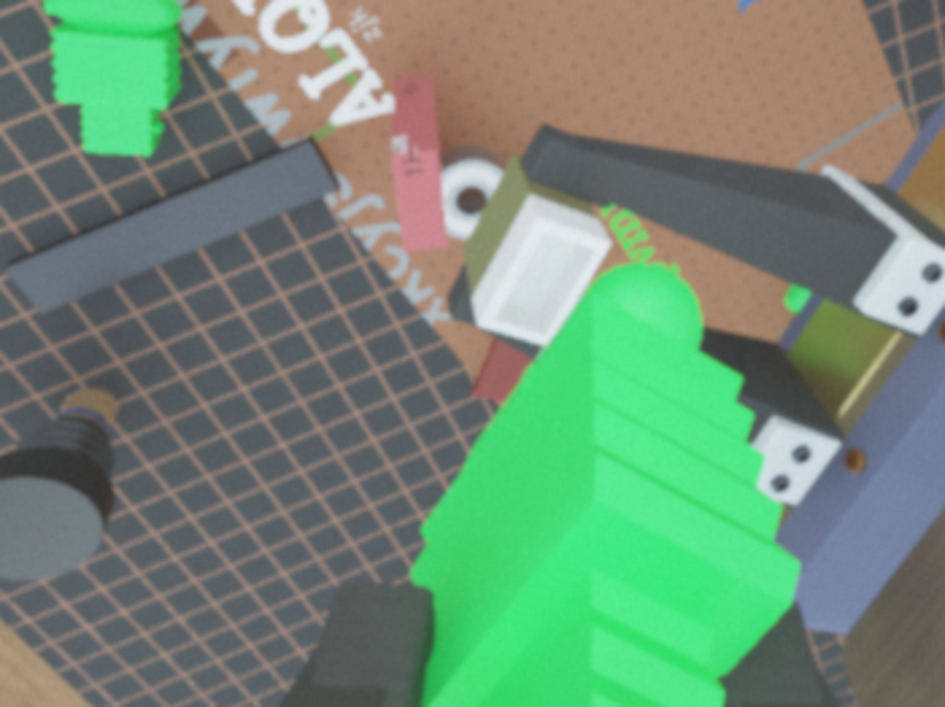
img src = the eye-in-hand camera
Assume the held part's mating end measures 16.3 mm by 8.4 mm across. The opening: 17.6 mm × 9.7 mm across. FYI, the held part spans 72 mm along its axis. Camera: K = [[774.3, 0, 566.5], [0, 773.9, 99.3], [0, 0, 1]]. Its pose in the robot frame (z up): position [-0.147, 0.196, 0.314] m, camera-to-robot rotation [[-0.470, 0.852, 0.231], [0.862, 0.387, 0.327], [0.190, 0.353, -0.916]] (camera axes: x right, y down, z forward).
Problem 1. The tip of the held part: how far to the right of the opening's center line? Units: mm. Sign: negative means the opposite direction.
+1.9

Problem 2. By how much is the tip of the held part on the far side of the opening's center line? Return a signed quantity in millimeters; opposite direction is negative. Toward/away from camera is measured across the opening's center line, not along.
-0.6

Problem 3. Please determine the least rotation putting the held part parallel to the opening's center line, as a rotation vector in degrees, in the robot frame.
[-16, -2, 0]

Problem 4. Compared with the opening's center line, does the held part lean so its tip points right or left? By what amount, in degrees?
Right, 12°

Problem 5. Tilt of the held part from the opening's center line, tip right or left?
Right

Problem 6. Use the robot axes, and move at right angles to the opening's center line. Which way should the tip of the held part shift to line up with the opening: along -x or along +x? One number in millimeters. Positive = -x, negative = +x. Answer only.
-1.8

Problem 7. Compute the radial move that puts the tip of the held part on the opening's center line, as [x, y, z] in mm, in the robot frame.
[1.8, -1.0, 0.0]

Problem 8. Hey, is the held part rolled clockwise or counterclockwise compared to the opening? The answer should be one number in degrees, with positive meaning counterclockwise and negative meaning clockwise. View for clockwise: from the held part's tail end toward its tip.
-4

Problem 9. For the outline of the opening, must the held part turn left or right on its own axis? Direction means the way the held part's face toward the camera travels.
Left

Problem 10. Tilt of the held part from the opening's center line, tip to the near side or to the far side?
Far side

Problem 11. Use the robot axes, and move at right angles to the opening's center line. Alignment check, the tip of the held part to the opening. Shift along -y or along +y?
-y

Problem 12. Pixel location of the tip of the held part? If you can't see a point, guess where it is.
(577, 338)

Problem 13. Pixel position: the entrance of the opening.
(544, 285)

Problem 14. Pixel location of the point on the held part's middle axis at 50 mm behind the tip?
(571, 690)

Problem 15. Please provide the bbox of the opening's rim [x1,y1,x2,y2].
[493, 231, 596, 335]

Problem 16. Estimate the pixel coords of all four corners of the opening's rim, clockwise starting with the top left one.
(544, 231), (596, 250), (545, 335), (493, 320)

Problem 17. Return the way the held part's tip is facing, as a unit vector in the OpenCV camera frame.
[0.02, -0.28, 0.96]

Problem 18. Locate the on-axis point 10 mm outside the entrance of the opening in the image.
(558, 324)

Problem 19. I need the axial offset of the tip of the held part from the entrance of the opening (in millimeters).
14.9 mm

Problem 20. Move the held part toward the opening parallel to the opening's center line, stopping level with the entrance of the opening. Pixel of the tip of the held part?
(555, 278)
